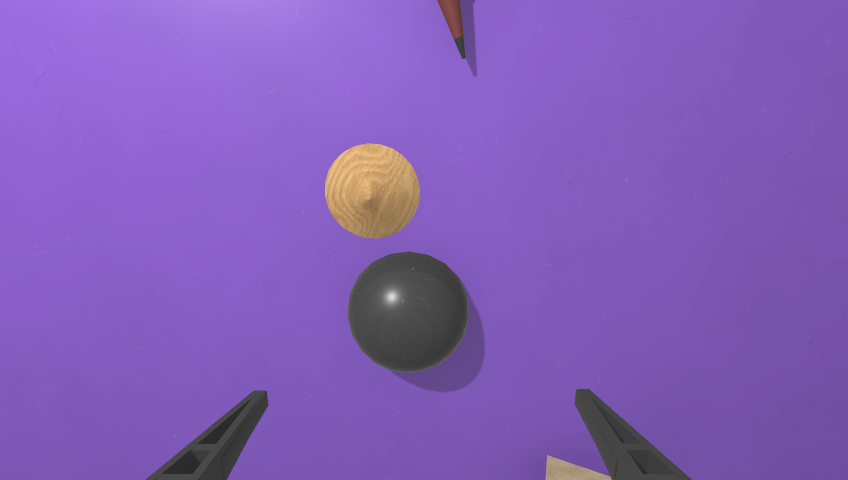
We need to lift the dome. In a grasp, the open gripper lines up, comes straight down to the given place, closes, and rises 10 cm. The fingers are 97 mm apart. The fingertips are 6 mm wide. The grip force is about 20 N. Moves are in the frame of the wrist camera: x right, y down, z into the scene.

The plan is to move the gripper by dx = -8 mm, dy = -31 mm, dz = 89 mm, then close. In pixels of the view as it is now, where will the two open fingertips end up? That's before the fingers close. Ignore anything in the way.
(315, 276) and (499, 274)

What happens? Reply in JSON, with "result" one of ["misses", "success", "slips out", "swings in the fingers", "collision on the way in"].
{"result": "misses"}
